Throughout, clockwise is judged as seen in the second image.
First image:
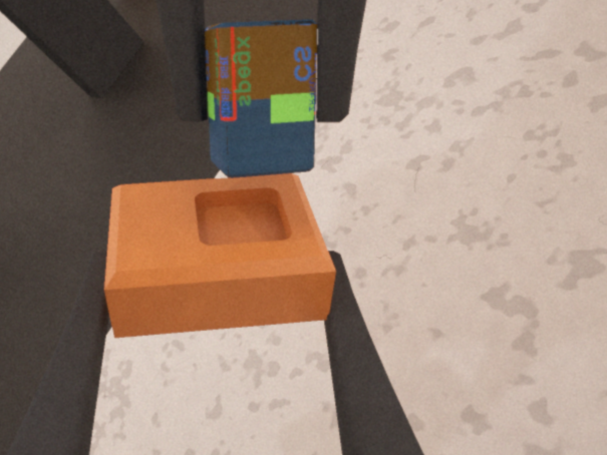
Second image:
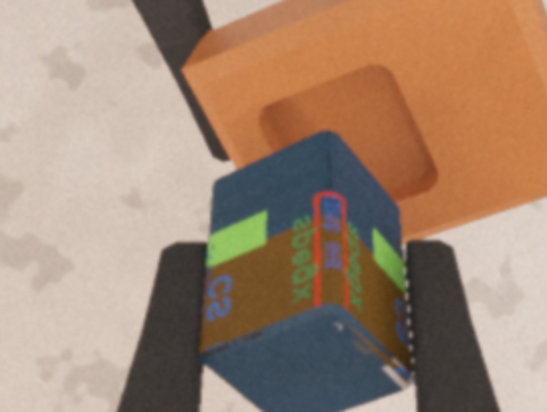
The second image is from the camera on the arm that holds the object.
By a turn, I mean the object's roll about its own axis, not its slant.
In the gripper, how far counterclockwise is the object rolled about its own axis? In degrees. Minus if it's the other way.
32
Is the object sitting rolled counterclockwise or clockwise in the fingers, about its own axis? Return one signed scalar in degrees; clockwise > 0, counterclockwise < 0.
-32
